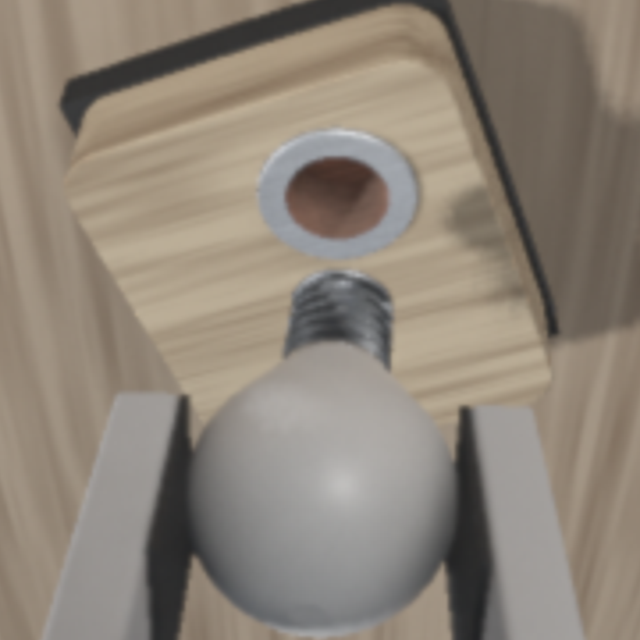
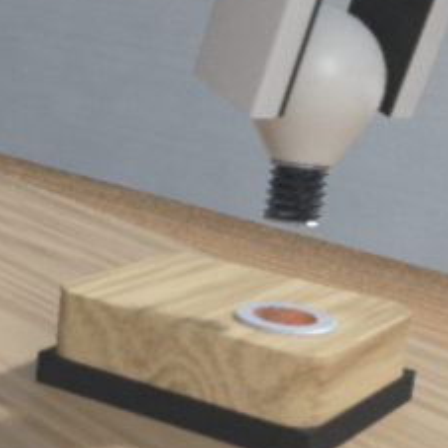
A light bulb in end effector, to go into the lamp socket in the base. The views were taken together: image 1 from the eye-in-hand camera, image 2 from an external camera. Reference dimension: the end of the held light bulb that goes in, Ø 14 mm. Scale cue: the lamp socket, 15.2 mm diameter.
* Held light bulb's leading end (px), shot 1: (343, 303)
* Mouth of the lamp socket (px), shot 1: (337, 198)
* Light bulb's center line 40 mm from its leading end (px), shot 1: (315, 554)
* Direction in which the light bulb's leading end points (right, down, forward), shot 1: [0.09, -0.71, 0.69]
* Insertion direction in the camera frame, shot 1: [0.03, -0.68, 0.73]
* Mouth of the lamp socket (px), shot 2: (285, 316)
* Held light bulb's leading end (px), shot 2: (291, 222)
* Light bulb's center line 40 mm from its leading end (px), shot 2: (317, 43)
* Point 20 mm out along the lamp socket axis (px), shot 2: (296, 231)
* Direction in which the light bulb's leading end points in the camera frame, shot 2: [-0.11, 0.97, 0.20]
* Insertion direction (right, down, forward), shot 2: [-0.09, 0.96, 0.27]
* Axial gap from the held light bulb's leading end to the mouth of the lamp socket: 22 mm
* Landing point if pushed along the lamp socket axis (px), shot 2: (279, 315)
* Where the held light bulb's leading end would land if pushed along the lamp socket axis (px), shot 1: (345, 202)
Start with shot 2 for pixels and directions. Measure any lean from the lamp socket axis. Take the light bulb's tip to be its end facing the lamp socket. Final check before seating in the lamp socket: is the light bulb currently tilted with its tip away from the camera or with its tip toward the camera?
It is tilted with its tip 5° toward the camera.
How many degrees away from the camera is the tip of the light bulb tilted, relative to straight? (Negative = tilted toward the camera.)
-5°
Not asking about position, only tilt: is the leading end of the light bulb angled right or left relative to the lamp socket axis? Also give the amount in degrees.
0°
